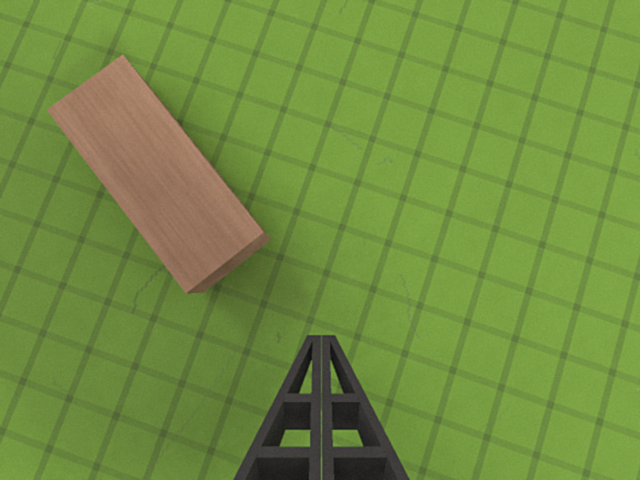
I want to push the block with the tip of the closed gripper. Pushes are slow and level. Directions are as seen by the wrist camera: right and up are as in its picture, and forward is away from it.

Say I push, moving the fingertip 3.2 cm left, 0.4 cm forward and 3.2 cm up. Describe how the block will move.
It slides along with almost no turn.

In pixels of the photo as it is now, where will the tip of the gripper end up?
(207, 224)
